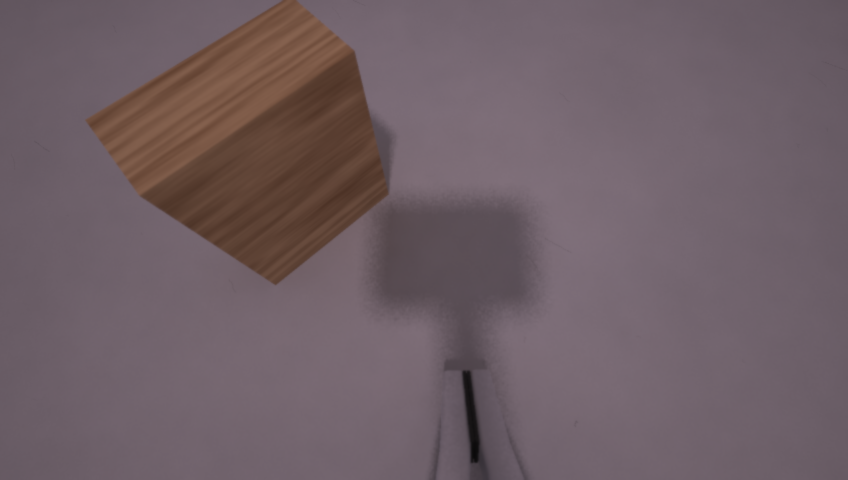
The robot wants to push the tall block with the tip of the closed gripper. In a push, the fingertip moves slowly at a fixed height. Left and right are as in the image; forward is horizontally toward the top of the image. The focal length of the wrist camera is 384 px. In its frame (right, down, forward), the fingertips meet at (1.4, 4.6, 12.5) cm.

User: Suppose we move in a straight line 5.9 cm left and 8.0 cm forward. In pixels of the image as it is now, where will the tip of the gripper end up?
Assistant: (312, 170)

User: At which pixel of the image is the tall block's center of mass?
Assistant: (281, 168)

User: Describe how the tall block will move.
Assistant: It slides, and turns counterclockwise by about 40° (seen from above).

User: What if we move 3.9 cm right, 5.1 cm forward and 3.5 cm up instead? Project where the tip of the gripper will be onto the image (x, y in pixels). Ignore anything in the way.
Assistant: (606, 188)

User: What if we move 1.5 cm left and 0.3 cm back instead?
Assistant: (418, 392)

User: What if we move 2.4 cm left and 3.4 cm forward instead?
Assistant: (393, 280)
